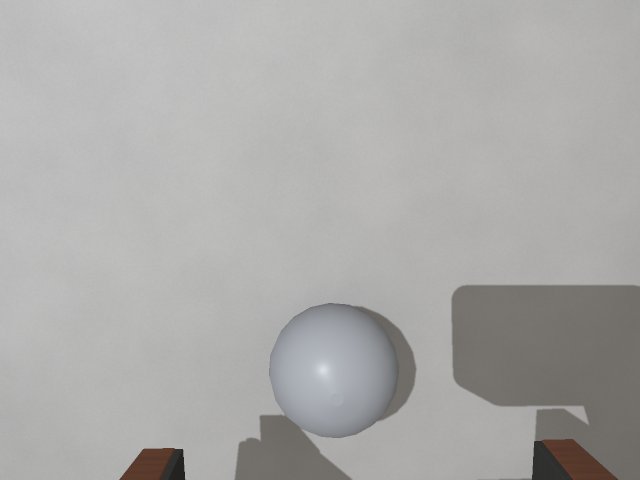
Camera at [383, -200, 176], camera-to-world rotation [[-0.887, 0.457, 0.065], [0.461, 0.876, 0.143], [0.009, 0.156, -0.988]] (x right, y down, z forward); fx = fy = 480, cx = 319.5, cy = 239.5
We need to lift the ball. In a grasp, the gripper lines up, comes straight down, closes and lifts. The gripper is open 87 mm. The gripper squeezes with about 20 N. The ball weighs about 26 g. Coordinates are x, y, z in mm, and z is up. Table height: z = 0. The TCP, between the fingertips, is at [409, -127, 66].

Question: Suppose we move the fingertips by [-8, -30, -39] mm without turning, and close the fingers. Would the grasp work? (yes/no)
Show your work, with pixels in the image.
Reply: Open fingertips: [194, 311] and [465, 305]
Their height above the table: 27 mm
Way in: clear.
The fingers overlap it by 10 mm from their tips.
They only catch its edge, so the first finger pushes it aside.
Answer: no

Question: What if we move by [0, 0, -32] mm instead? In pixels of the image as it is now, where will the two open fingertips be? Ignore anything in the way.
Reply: [212, 409] and [486, 403]
